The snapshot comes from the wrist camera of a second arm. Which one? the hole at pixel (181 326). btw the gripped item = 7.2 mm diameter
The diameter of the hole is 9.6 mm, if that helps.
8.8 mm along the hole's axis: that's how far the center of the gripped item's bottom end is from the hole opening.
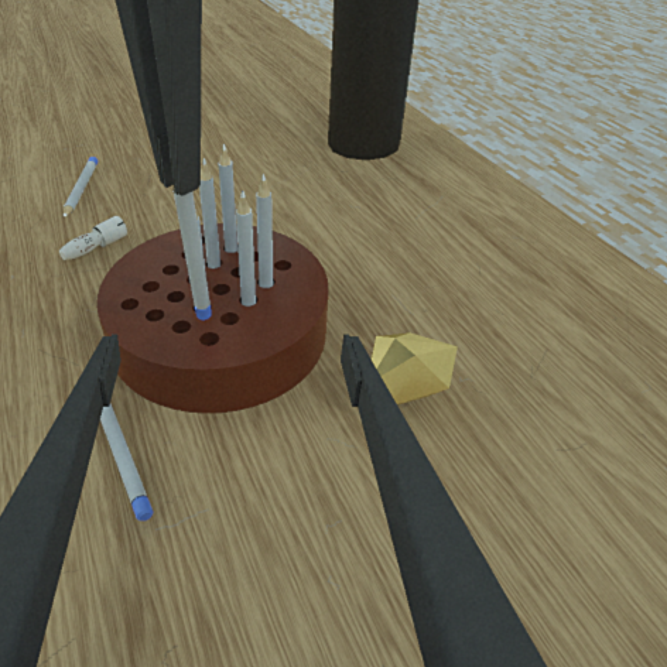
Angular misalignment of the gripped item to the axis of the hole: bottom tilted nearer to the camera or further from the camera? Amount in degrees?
9.7° further
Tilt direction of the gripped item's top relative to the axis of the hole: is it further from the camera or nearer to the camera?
nearer
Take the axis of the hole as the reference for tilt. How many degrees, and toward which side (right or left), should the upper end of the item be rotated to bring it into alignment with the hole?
2.1° to the right
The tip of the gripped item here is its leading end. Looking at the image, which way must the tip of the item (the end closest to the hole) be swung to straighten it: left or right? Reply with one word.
left
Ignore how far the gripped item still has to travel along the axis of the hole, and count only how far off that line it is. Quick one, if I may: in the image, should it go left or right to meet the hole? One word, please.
left
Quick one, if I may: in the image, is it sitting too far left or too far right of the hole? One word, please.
right
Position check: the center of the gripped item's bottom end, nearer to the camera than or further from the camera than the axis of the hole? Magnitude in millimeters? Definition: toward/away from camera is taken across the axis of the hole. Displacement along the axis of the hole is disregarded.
4.0 mm nearer
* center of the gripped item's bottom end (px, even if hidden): [204, 315]
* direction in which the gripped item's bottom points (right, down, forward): [0.07, 0.61, 0.79]
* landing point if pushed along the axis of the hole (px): [205, 328]
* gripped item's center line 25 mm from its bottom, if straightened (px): [199, 273]
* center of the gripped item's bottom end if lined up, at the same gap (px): [179, 313]
